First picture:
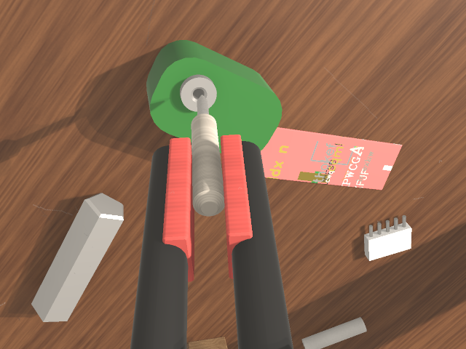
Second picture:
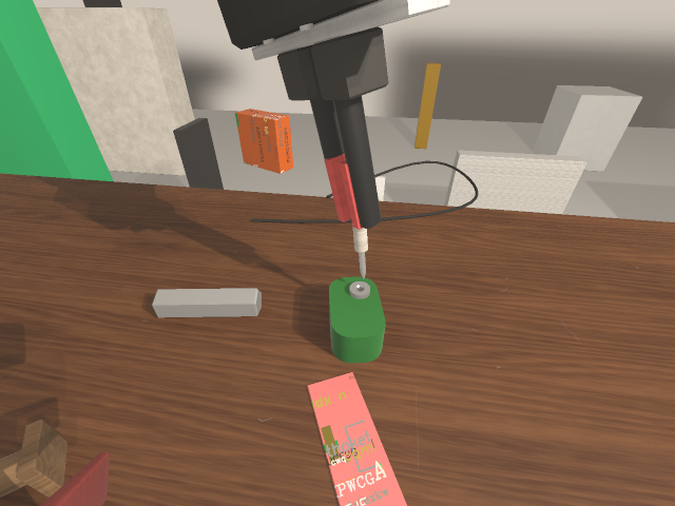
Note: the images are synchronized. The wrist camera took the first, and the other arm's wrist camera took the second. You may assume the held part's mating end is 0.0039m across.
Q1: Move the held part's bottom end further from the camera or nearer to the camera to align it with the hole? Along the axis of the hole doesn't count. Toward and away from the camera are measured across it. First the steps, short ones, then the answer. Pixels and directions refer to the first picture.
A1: The first picture: tip at (201, 95), hole at (198, 94)
The second picture: tip at (363, 278), hole at (359, 288)
Let g be the gap along the axis, d the offset away from the first picture's camera, and s the offset to the right in the first picture
s ≈ 0.9 mm
In the first picture it looks 0.6 mm out along the axis: 0.39 g + 0.92 d - 0.01 s = 0.6
In the second picture it looks 6.2 mm out along the axis: 0.74 g - 0.57 d - 0.37 s = 6.2
Solving: g = 7.0 mm, d = -2.3 mm
So: further
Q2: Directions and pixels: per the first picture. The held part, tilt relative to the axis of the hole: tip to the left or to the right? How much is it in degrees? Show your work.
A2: Tip at (201, 95)
50 mm back along its center line: (206, 171)
If it were straight, that would be at (230, 162)
The difference has a component of 25.0 px to the left
At about 3.62 px/mm, that's 25.0 / 3.62 = 6.9 mm
Its tail end leans asin(6.9 / 50) = 8° that way, so its tip points to the right
So: right, 8°
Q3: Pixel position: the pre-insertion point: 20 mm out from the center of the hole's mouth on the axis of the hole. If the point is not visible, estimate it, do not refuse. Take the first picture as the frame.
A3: (207, 116)
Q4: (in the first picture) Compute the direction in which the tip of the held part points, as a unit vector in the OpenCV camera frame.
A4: [-0.08, -0.56, 0.83]
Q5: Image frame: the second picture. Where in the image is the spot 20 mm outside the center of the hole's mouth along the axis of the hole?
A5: (361, 264)
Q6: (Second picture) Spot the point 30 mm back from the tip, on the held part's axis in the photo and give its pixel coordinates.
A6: (360, 238)
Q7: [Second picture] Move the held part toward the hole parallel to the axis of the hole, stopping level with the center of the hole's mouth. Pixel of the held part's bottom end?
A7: (363, 286)
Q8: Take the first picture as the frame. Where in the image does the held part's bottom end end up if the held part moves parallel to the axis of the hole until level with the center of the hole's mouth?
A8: (199, 88)
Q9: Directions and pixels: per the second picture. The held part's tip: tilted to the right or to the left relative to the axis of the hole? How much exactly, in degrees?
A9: right, 7°
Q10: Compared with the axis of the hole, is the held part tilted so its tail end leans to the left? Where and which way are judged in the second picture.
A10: yes
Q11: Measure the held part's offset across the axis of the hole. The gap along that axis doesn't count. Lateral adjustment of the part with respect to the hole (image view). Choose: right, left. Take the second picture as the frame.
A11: Left
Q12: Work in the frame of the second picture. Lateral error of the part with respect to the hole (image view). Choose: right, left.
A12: Right
